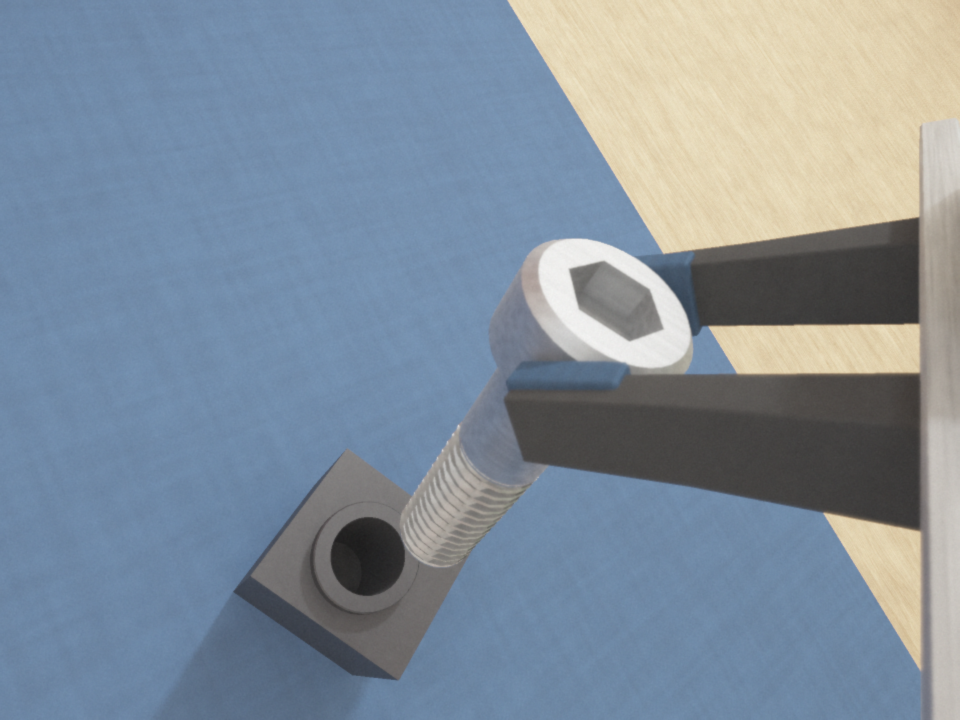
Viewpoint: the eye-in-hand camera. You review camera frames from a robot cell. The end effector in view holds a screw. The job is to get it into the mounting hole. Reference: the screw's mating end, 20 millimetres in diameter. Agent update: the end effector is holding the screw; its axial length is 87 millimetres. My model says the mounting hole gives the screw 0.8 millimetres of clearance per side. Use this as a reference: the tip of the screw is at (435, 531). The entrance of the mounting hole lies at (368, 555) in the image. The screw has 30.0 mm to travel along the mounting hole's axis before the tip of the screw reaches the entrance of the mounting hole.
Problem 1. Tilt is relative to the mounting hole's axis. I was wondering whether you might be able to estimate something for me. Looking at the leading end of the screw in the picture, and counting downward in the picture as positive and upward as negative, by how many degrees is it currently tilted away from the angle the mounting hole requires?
+14°

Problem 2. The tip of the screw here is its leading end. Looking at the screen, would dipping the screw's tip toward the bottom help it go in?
No

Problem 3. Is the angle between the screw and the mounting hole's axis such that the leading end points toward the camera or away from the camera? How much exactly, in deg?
toward, 6°

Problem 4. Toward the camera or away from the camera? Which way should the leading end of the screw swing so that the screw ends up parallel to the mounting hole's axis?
away

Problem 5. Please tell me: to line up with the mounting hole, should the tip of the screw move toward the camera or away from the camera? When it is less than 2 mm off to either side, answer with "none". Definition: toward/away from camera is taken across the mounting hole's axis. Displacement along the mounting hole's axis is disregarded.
toward
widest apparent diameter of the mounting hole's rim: 79 px
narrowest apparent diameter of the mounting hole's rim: 74 px
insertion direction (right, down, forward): [-0.40, 0.38, 0.83]
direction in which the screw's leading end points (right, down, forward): [-0.38, 0.61, 0.70]
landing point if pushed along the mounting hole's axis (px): (399, 547)
